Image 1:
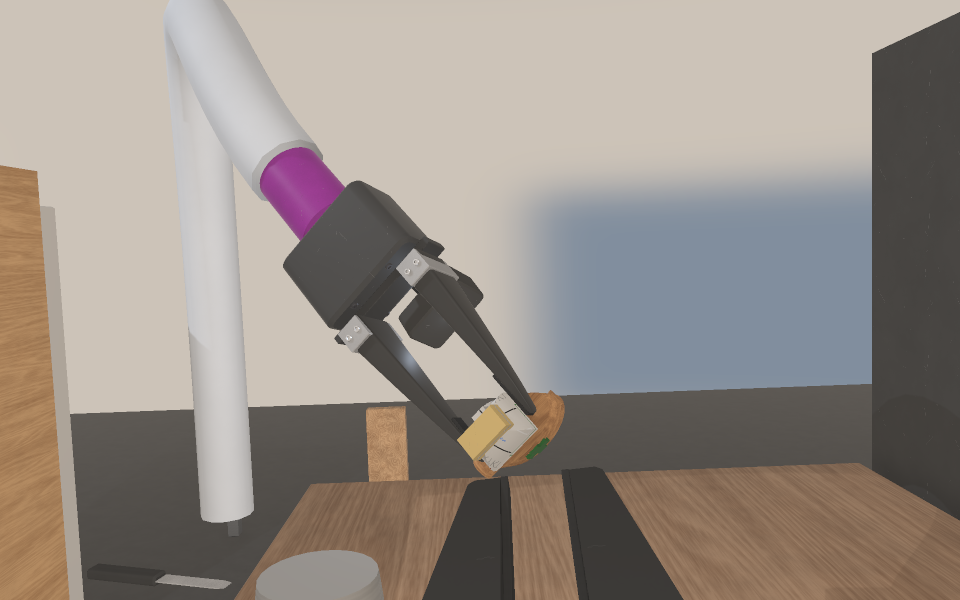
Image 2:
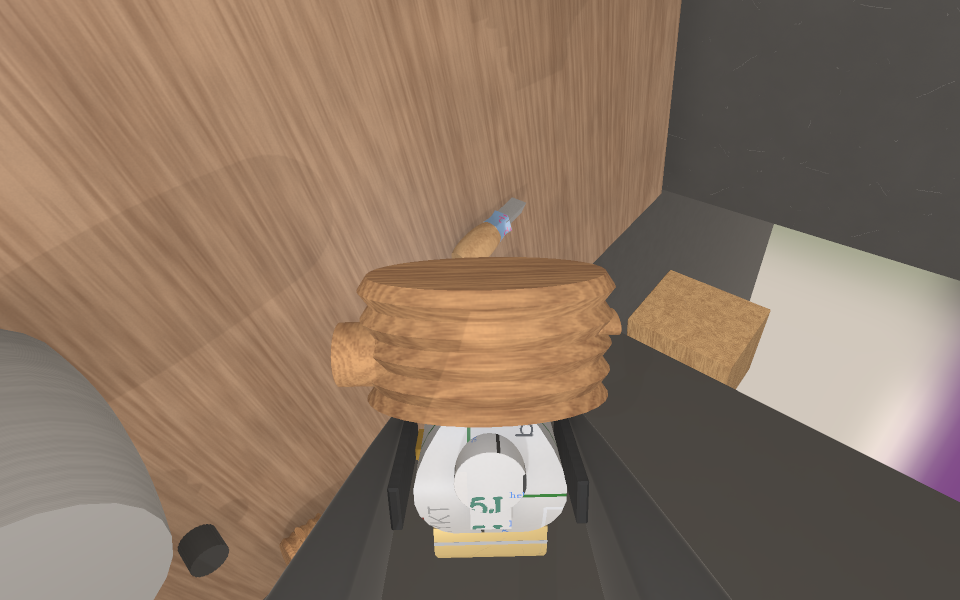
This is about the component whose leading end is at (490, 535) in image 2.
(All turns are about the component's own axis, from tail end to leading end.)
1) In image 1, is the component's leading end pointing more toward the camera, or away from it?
toward
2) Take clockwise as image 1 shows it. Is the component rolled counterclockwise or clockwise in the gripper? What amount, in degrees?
0°
